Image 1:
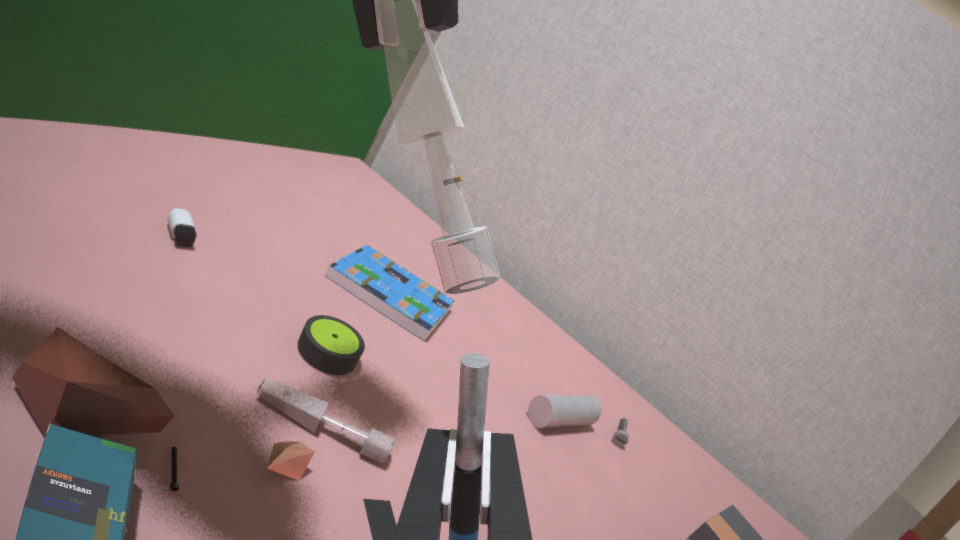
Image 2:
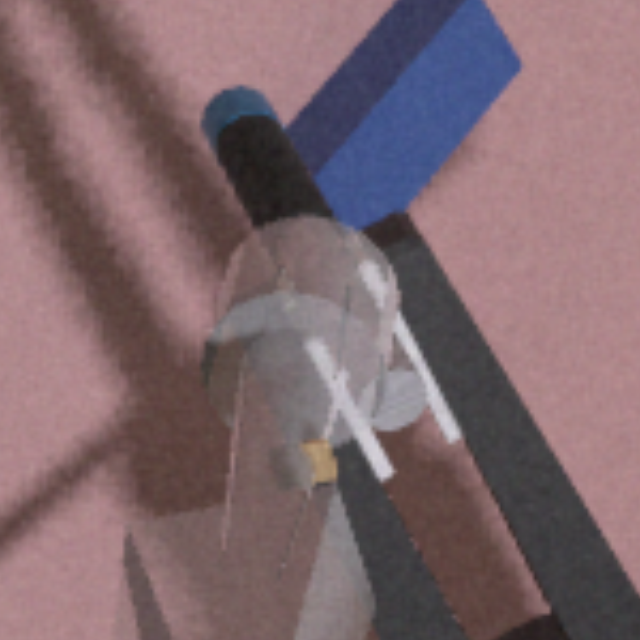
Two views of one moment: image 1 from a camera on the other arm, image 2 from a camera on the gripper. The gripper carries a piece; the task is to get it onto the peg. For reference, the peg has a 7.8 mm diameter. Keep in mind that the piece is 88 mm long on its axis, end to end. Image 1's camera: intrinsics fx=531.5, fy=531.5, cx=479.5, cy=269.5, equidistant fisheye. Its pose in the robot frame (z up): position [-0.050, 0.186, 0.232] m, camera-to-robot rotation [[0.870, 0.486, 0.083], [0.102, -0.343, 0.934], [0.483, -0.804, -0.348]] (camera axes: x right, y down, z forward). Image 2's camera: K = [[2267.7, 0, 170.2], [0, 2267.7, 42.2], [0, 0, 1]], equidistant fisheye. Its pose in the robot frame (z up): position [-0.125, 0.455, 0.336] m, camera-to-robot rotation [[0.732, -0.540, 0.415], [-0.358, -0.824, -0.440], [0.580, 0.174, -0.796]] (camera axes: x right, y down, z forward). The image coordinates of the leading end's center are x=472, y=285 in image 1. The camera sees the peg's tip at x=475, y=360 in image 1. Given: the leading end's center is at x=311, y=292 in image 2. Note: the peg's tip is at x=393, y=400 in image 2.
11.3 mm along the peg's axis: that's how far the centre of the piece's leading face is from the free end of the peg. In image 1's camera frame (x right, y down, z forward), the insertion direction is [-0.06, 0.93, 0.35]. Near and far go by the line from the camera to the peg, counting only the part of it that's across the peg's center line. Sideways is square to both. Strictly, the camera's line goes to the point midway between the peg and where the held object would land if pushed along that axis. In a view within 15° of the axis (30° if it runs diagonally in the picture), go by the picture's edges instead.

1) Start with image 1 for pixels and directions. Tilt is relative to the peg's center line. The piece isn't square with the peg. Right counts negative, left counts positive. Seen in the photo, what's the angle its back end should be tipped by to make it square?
-18°
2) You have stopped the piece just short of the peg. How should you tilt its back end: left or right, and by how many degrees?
Right, 18°
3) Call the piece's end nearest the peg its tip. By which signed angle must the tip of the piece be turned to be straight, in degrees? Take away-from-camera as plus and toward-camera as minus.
+11°
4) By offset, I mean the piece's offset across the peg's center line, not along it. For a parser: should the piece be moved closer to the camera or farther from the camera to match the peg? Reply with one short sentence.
It should be moved closer to the camera.
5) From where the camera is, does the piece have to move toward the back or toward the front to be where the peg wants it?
front
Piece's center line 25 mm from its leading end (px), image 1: x=450, y=204
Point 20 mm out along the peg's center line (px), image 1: x=479, y=291
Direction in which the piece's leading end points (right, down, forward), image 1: [0.25, 0.95, 0.16]
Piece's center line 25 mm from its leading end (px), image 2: x=282, y=427
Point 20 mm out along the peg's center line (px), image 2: x=451, y=503
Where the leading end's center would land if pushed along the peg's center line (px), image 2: x=282, y=239
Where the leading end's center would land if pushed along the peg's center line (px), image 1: x=470, y=319
